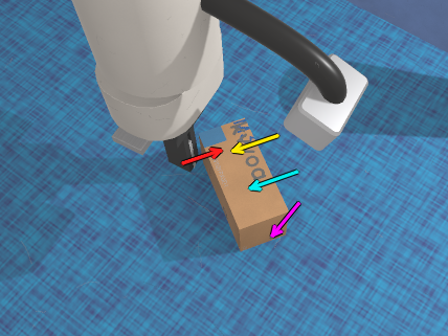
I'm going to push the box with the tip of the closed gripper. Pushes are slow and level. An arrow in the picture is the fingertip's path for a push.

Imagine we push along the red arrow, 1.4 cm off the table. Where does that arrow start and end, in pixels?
From (182, 163) to (220, 150)

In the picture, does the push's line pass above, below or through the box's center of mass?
Above it

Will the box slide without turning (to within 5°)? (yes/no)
no
